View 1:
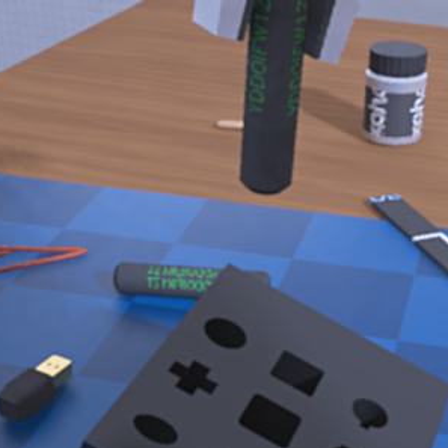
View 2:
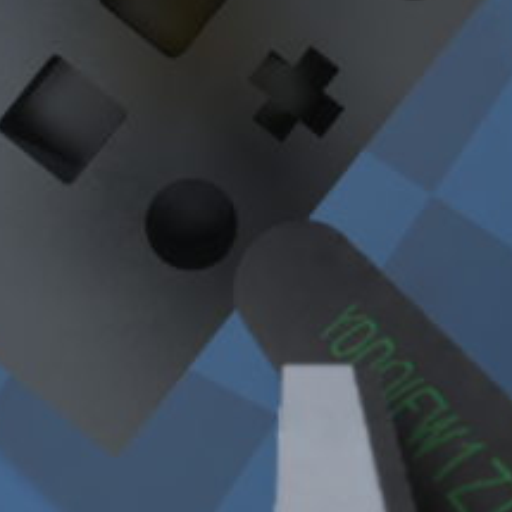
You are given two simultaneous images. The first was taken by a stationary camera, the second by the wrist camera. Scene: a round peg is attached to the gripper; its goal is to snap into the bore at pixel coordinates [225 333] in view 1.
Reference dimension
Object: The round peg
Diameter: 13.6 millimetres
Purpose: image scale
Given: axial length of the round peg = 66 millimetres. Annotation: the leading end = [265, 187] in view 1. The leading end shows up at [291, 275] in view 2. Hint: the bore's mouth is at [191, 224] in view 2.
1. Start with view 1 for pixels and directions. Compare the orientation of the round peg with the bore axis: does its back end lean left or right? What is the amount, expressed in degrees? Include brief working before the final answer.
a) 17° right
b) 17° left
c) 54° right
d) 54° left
Leading end at [265, 187]
30 mm back along its center line: [274, 72]
If it were straight, that would be at [309, 85]
The difference has a component of 37.8 px left
At about 4.19 px/mm, that's 37.8 / 4.19 = 9.0 mm
Its back end leans asin(9.0 / 30) = 17° that way, so its leading end points right
=> b

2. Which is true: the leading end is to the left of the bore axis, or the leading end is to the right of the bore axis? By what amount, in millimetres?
6.5 mm left

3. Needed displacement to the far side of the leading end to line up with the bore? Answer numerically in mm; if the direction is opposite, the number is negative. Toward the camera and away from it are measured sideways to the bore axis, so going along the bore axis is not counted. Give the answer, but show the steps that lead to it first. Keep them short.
Leading end at [265, 187], bore at [225, 333]
Gap along the axis ≈ 55.4 mm
Pushed straight in, it lands at [198, 340]
Its miss has a component of 17.4 px to the near side
Scale that way ≈ 2.07 px/mm
Offset = 17.4 / 2.07 = 8.4 mm
=> 8.4

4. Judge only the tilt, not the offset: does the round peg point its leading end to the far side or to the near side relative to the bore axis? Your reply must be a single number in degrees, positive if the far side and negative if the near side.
-2
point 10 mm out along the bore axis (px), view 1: [236, 308]
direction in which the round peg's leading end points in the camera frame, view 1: [-0.08, 0.81, 0.57]
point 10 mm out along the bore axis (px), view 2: [191, 236]
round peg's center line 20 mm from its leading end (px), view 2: [365, 365]
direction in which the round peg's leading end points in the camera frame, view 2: [-0.25, -0.18, 0.95]
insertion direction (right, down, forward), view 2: [-0.01, 0.01, 1.00]
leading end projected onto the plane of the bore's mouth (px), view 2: [257, 198]

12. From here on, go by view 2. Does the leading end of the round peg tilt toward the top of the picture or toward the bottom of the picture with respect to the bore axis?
up
